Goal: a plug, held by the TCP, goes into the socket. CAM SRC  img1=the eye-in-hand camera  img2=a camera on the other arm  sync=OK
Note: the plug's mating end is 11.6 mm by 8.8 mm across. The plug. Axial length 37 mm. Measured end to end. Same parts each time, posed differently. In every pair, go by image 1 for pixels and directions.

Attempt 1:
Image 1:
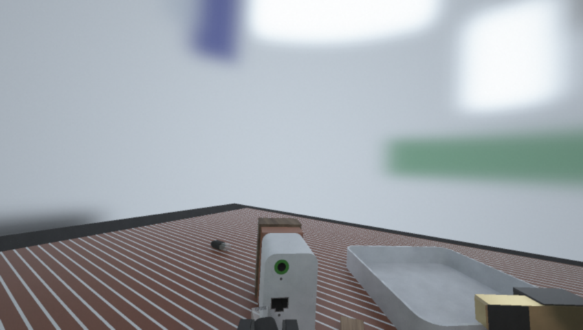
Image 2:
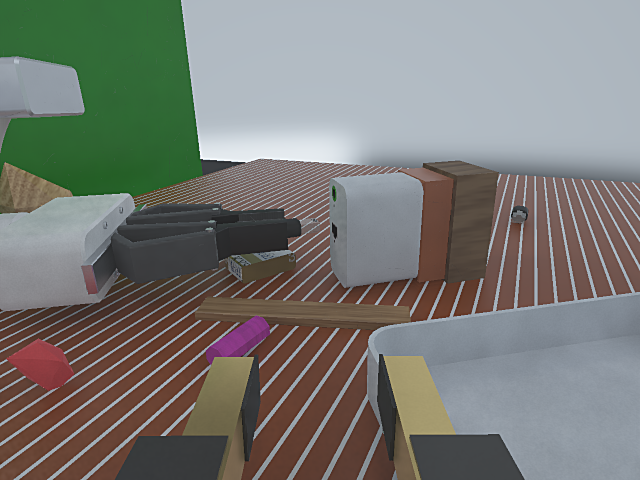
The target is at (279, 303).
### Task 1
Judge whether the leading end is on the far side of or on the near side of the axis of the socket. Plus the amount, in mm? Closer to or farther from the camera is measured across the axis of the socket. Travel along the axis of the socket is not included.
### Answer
Near side, 3.1 mm
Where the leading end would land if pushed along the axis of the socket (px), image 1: (259, 303)
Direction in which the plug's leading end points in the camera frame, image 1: [-0.30, 0.02, 0.95]

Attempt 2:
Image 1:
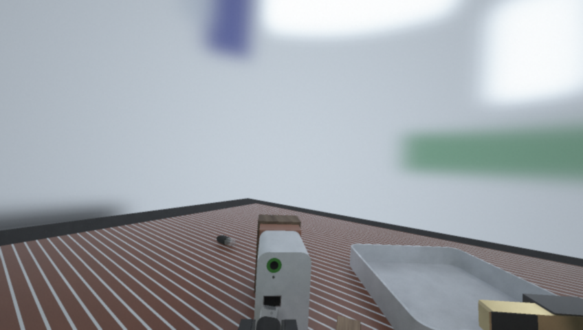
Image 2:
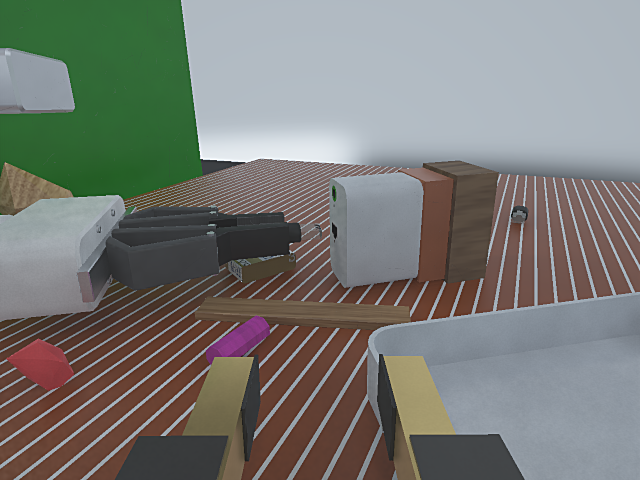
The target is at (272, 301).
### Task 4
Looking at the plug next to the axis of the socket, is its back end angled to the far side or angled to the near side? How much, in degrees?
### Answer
Near side, 1 degree
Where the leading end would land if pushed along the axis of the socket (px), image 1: (269, 301)
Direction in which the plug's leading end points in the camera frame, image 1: [-0.07, 0.02, 1.00]
